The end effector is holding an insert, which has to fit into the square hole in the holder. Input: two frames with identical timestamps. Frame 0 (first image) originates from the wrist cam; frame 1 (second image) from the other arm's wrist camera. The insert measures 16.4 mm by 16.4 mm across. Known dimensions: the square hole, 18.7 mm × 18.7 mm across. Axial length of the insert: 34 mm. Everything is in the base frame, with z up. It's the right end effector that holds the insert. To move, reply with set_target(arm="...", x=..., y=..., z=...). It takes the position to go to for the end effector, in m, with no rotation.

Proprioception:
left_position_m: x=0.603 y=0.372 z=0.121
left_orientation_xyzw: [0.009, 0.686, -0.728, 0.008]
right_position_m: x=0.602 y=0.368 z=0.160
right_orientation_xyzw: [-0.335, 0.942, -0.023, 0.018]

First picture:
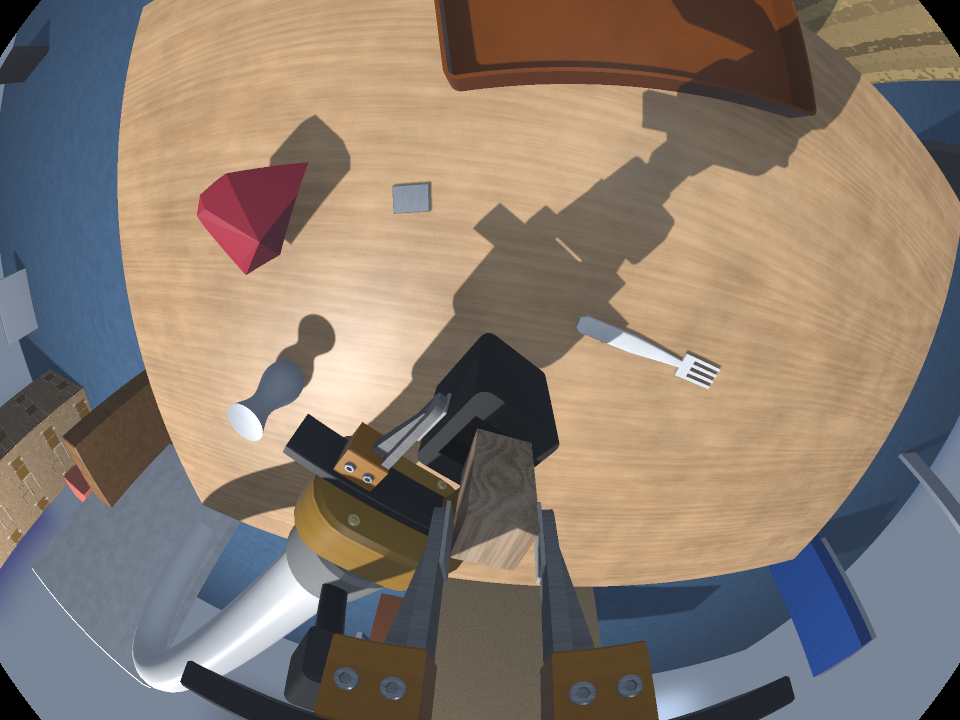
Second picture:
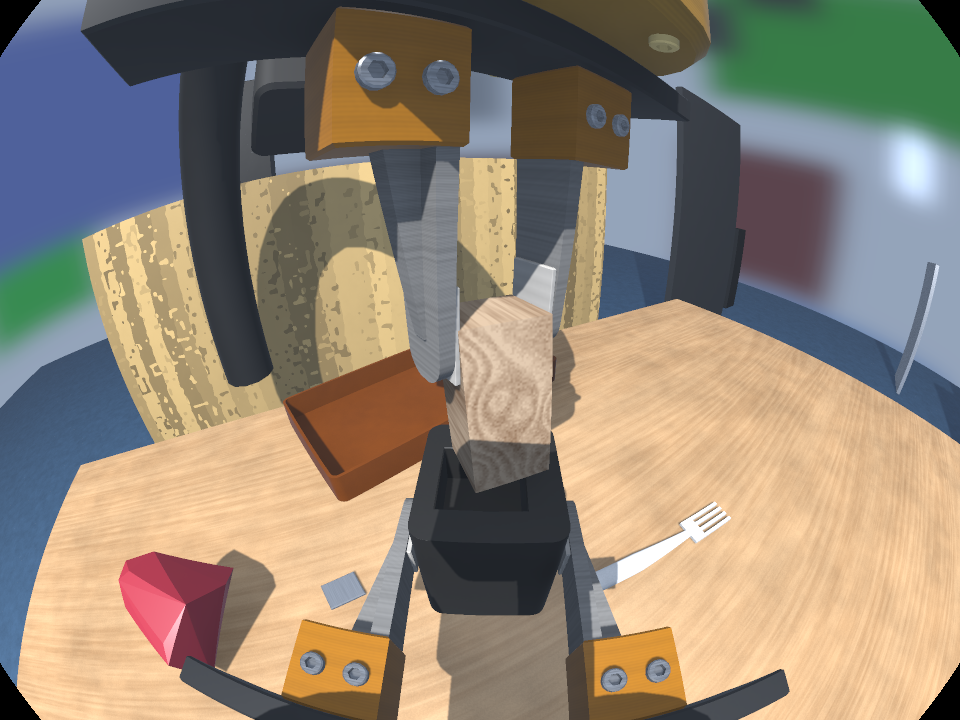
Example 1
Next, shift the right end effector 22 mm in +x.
set_target(arm="right", x=0.624, y=0.368, z=0.160)
